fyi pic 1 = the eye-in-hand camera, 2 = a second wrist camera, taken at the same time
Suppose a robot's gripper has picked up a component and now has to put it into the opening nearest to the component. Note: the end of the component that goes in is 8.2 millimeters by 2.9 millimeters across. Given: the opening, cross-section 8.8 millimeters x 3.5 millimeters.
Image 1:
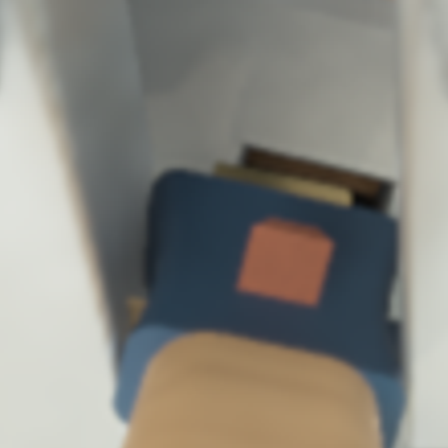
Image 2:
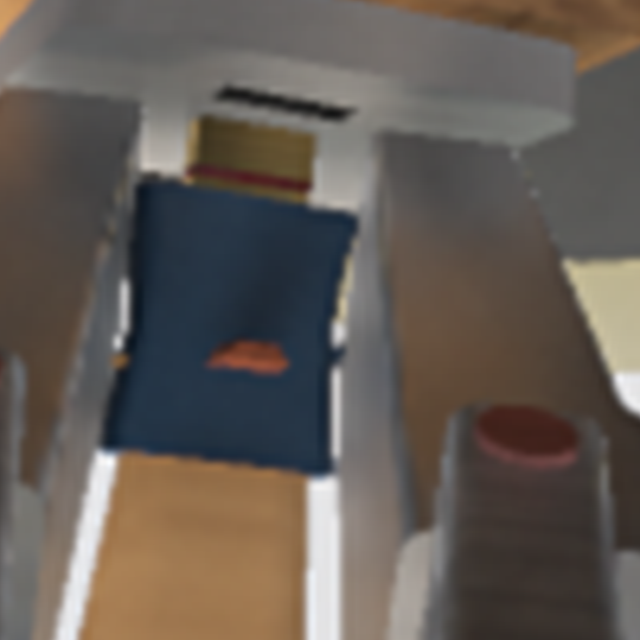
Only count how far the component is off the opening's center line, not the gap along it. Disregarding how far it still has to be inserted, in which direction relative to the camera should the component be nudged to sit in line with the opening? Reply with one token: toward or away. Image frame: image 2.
away
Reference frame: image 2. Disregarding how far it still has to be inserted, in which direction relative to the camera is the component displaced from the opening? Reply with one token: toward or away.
toward
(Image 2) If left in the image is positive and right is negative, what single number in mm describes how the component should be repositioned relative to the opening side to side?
-2.0 mm
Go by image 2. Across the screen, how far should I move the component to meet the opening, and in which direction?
2.0 mm to the right
